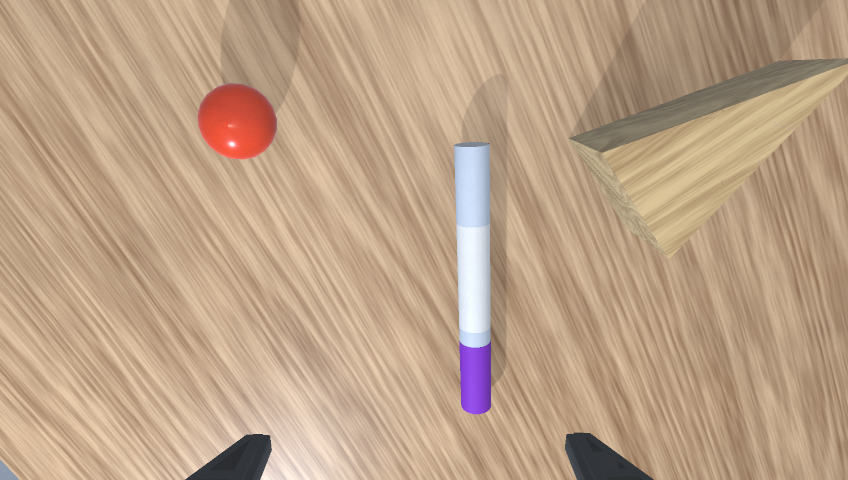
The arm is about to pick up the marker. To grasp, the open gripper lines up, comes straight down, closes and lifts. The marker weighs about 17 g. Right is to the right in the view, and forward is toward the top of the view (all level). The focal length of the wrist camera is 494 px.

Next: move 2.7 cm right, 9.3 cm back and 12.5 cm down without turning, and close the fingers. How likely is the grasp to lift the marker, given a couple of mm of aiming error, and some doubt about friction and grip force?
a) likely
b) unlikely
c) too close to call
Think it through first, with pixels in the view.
Open fingertips: (403, 418) and (534, 418)
Their height above the table: 1.1 cm
Way in: clear.
Between the pads: nothing. They close 0.4 cm to the side of it.
Answer: b

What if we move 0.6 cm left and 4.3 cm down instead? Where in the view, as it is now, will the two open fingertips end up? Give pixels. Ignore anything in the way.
(290, 347) and (508, 347)

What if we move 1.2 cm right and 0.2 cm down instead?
(321, 436) and (610, 435)

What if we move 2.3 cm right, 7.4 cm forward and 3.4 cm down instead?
(371, 115) and (642, 115)
